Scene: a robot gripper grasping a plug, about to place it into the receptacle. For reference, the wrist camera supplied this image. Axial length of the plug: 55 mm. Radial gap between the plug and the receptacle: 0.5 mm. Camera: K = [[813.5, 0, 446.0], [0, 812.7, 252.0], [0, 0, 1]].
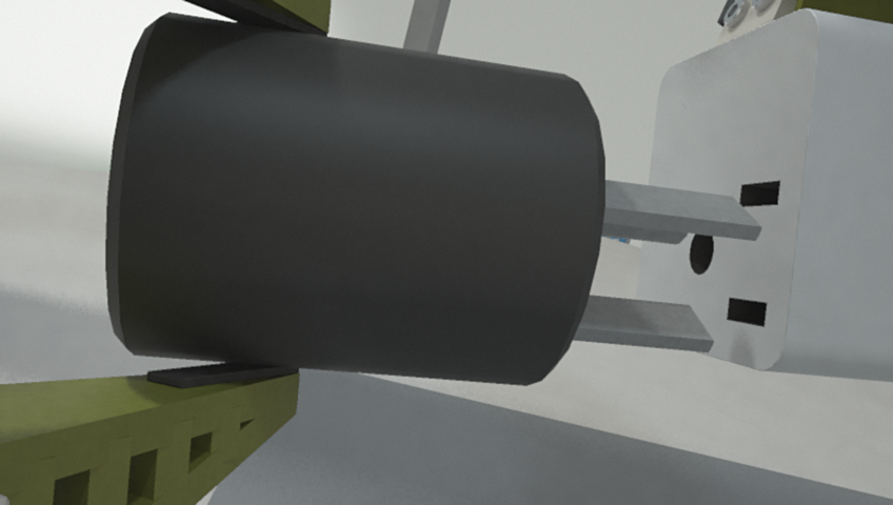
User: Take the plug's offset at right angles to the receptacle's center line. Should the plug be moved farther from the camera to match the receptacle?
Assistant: Yes
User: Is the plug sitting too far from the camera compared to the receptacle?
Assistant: No
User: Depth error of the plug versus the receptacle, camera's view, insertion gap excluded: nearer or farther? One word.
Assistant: nearer
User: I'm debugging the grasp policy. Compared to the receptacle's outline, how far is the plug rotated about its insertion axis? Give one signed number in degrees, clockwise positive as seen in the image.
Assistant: 29°
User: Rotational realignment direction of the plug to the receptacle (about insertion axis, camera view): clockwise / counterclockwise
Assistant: counterclockwise
